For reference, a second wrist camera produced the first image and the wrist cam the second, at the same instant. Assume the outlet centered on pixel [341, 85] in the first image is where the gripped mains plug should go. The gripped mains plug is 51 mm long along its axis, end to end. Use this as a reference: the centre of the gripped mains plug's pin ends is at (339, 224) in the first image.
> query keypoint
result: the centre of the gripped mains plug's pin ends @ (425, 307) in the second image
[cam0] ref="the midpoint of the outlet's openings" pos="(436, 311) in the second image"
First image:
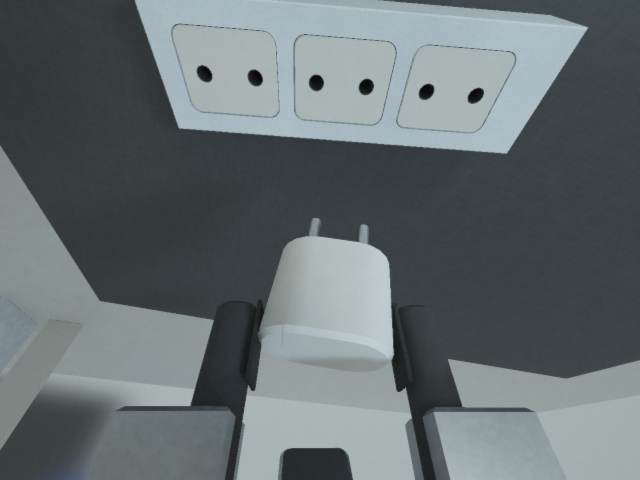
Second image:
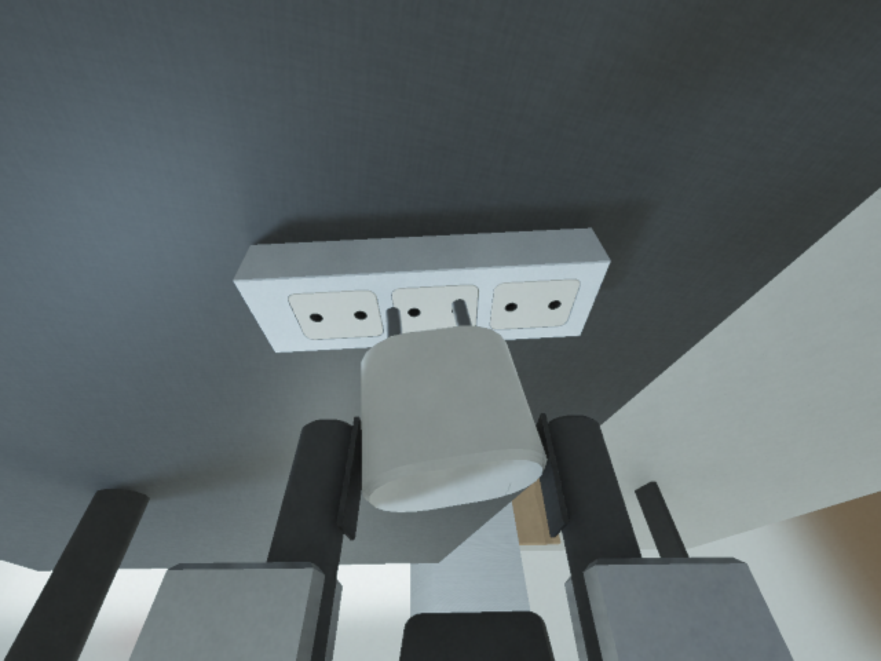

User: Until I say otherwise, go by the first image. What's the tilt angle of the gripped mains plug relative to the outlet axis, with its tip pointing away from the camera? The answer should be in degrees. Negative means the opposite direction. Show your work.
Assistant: If it were straight, the gripped mains plug would be seen about 45° from end-on
It's seen about 44° from end-on
Its rear end leans 45 - 44 = 1° closer to the camera, so its tip points farther from the camera
Final answer: 1
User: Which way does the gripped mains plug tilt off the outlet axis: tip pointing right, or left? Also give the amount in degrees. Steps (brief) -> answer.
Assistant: Tip at (339, 224)
50 mm back along its center line: (323, 352)
If it were straight, that would be at (341, 354)
The difference has a component of 17.4 px left
At about 3.7 px/mm, that's 17.4 / 3.7 = 4.7 mm
Its rear end leans asin(4.7 / 50) = 5° that way, so its tip points right
Final answer: 5° right
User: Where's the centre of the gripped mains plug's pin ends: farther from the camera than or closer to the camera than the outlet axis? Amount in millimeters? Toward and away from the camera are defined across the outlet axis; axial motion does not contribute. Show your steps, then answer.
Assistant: The first image: tip at (339, 224), outlet at (341, 85)
The second image: tip at (425, 307), outlet at (436, 311)
Let g be the gap along the axis, d the offset away from the first image's camera, and s the offset to the right in the first image
s ≈ -1.8 mm
In the first image it looks 47.6 mm out along the axis: 0.3 g + 0.95 d + 0.02 s = 47.6
In the second image it looks -1.4 mm out along the axis: 0.71 g - 0.7 d + 0.09 s = -1.4
Solving: g = 36.4 mm, d = 38.7 mm
Final answer: 38.7 mm farther
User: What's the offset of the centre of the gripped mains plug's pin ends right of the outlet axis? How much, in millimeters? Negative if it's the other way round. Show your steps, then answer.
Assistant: Tip at (339, 224), outlet at (341, 85)
Gap along the axis ≈ 35.9 mm
Pushed straight in, it lands at (338, 172)
Its miss has a component of 4.2 px left
Scale that way ≈ 2.31 px/mm
Offset = 4.2 / 2.31 = 1.8 mm
Final answer: -1.8
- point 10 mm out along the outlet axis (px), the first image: (341, 95)
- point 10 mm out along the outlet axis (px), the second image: (437, 328)
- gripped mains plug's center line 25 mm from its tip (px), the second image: (438, 379)
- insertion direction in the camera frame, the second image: [-0.05, -0.75, 0.66]
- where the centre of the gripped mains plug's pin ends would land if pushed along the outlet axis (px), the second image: (423, 235)
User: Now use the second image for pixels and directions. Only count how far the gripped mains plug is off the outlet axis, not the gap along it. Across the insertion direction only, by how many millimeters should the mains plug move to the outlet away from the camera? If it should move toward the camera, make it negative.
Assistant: +38.5 mm
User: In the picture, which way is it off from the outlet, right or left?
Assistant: left
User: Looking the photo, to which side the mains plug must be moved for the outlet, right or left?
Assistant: Right
